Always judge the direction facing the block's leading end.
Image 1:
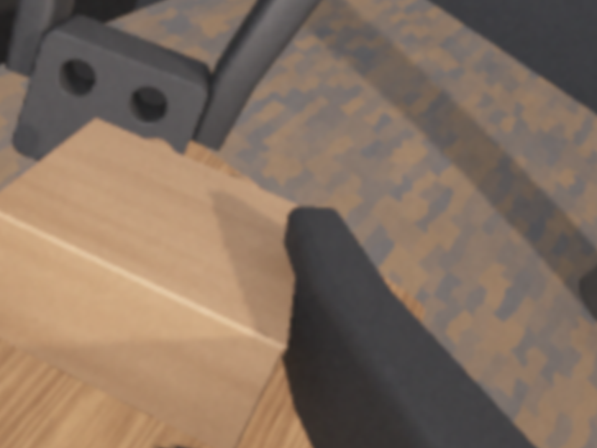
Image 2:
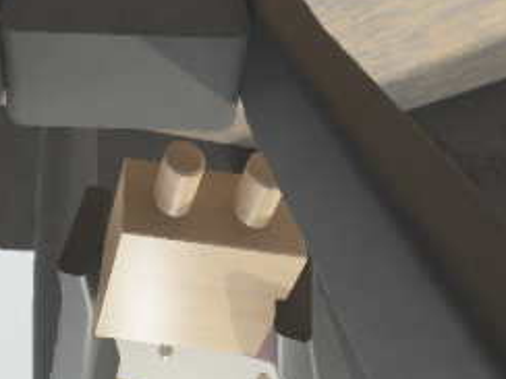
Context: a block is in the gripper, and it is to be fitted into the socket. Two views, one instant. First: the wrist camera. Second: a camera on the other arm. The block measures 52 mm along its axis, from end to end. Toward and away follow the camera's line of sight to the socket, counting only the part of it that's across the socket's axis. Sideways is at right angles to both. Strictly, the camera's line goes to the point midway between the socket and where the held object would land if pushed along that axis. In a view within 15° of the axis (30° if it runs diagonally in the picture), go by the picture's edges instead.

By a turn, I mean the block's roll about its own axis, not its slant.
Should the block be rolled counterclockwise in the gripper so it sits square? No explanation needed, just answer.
no
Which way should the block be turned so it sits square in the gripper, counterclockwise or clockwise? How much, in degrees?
16 degrees clockwise
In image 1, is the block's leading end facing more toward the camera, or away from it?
away
